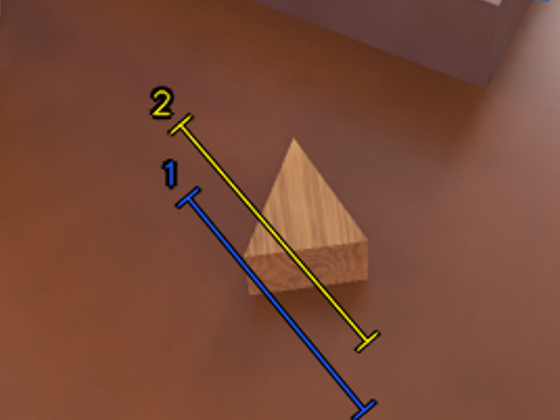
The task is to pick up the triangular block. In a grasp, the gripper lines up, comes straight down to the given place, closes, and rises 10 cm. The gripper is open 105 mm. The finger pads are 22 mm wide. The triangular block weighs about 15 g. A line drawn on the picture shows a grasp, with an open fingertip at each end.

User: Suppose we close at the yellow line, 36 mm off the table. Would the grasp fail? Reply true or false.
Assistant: true
